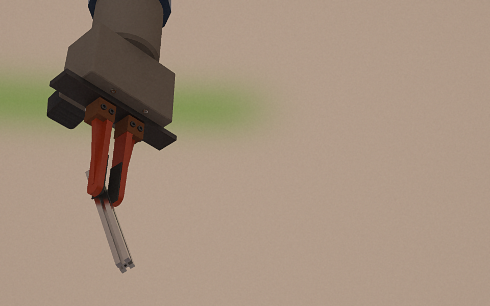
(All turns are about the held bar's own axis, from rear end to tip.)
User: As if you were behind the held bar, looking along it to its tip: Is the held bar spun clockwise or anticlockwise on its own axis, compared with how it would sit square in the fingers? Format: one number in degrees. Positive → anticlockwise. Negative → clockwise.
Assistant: 24
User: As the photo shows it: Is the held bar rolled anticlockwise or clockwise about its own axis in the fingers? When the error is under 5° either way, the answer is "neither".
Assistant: Clockwise
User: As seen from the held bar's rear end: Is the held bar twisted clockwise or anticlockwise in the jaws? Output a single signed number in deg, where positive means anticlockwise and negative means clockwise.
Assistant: 24
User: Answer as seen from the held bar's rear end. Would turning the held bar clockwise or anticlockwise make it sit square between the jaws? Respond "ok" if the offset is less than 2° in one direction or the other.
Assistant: Clockwise
